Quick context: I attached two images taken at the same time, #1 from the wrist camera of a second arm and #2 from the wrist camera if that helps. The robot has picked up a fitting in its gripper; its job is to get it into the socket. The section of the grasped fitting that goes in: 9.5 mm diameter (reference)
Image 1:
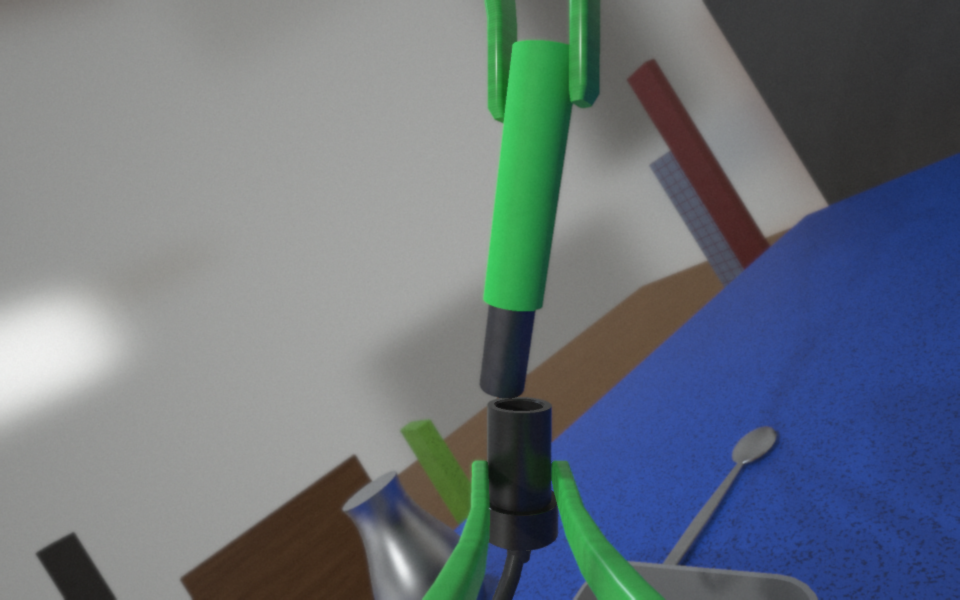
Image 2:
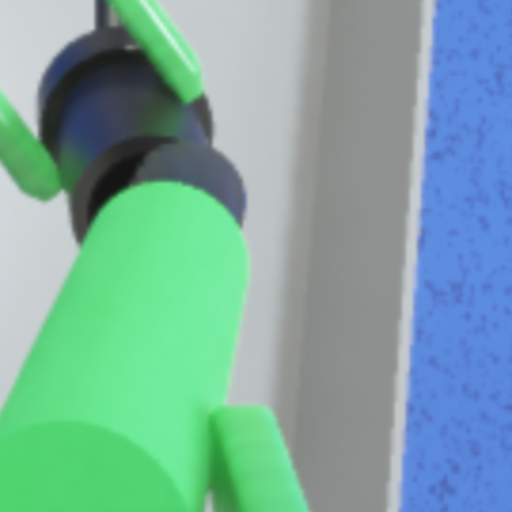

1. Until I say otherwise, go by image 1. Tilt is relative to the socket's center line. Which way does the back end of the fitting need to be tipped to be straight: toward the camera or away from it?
The back end needs to be tipped away from the camera.
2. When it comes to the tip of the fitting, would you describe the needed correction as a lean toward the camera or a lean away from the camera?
Toward
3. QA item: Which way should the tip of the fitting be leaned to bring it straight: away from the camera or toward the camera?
The tip should be leaned 12° toward the camera.
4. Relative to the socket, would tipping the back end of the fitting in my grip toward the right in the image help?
No
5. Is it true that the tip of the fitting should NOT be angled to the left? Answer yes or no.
yes
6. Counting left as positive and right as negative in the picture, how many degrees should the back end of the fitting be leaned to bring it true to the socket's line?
7°
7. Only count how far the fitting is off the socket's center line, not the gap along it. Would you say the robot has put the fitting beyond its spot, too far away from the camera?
No
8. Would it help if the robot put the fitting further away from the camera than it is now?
Yes
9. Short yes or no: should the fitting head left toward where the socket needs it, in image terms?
No
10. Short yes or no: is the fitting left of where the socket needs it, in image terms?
Yes
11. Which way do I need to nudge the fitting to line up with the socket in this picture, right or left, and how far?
Right, 3.7 mm
